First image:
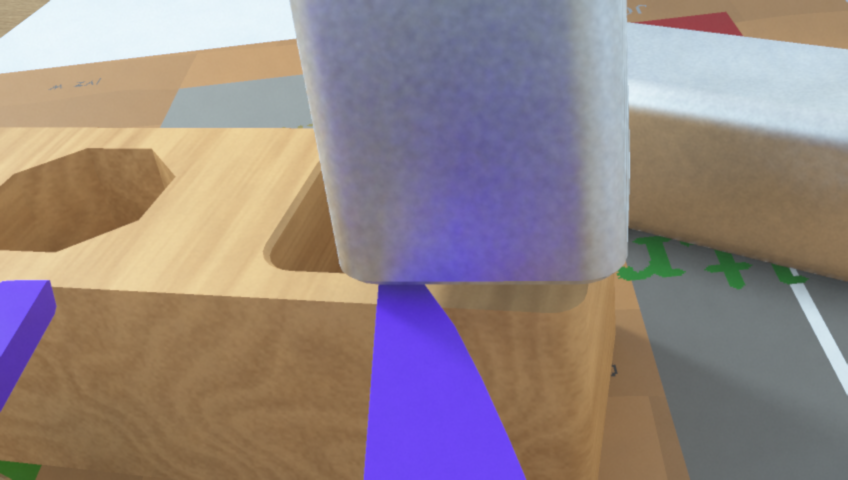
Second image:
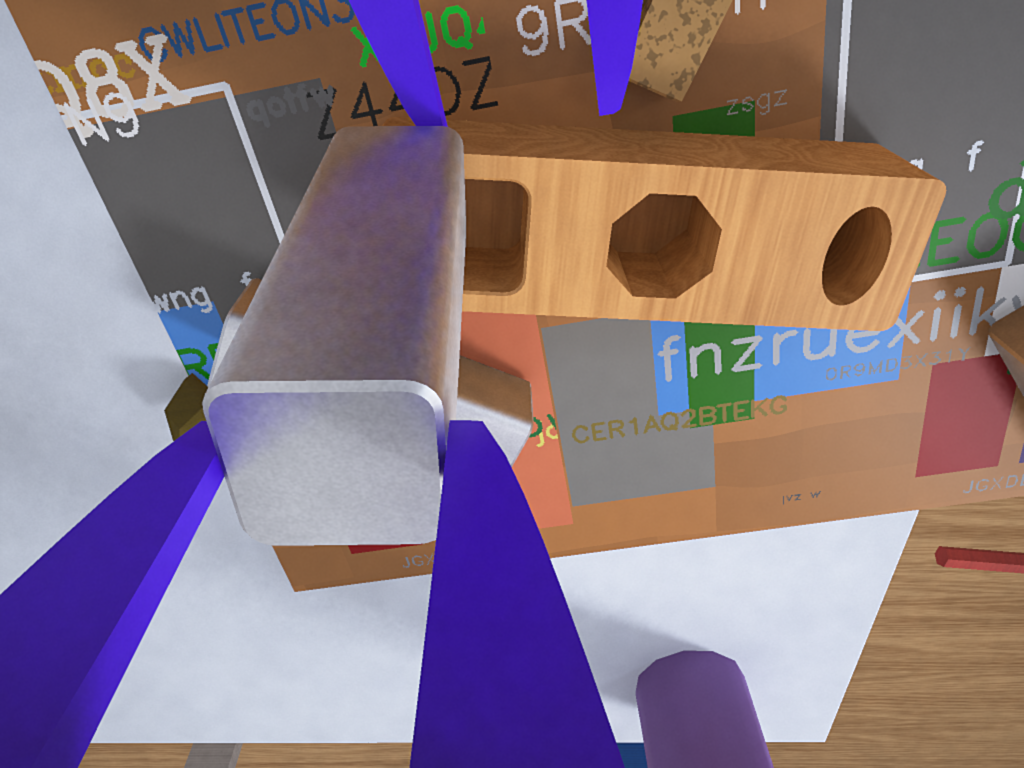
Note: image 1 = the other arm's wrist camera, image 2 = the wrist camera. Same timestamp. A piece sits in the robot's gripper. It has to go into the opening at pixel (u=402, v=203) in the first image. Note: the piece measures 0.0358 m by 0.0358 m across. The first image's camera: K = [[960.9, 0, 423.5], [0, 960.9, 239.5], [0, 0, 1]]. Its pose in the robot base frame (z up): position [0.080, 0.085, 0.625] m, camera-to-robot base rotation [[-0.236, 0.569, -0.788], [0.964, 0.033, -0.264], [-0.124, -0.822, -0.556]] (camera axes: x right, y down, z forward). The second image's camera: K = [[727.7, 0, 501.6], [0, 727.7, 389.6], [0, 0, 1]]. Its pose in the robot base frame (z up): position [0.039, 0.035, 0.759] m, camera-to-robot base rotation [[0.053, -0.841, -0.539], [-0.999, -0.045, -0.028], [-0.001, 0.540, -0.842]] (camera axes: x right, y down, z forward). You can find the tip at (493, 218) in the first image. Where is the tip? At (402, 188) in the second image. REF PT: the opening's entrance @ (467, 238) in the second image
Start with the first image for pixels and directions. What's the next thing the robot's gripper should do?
Tilt the piece's rear end 5° to the near side, pivoting on its tip. Roll it 3° clockwise, as seen from its rear end. Shift the piece 12.9 mm left and 22.0 mm to the far side. Then slide it straight in.

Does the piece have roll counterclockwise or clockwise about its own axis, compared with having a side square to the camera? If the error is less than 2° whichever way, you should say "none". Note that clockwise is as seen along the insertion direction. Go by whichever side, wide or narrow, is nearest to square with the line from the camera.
Clockwise
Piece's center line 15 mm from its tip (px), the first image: (483, 114)
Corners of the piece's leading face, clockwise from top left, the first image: (400, 168), (622, 162), (616, 284), (342, 284)
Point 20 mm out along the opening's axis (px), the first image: (384, 89)
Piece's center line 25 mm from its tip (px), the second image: (392, 226)
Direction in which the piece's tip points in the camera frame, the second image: [-0.02, -0.61, 0.79]
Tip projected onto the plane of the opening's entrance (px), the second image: (405, 178)
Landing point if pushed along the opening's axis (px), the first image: (499, 273)

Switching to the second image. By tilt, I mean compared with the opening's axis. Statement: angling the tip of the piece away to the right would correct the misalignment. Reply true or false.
true

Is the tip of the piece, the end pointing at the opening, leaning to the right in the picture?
No
